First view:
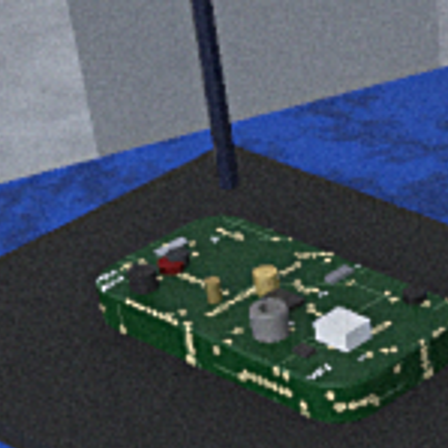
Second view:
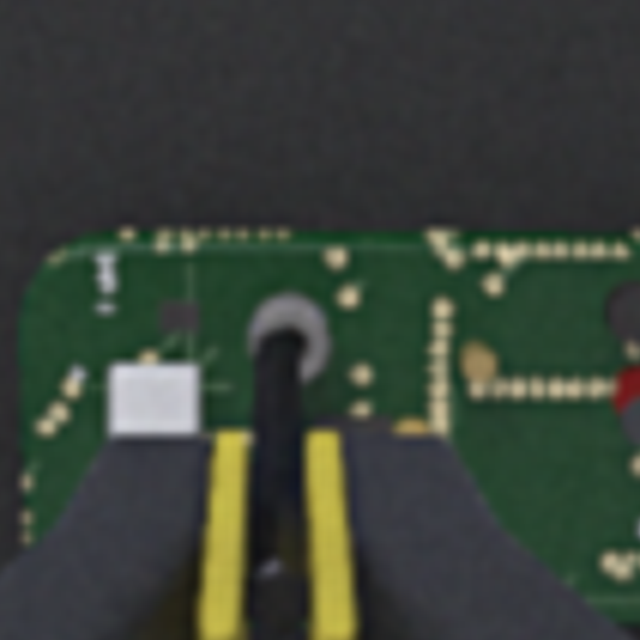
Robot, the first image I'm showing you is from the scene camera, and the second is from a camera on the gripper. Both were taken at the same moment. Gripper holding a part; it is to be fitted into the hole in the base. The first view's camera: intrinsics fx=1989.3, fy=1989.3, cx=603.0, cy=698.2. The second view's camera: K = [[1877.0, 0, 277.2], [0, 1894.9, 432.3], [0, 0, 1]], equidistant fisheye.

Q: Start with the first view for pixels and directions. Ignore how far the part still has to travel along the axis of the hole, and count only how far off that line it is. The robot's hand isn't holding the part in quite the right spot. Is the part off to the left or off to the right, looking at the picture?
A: It's off to the left.
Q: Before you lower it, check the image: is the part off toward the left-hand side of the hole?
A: Yes
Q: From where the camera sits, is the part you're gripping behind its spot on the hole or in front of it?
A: In front
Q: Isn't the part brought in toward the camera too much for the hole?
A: Yes
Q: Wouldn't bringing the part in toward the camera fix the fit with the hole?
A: No
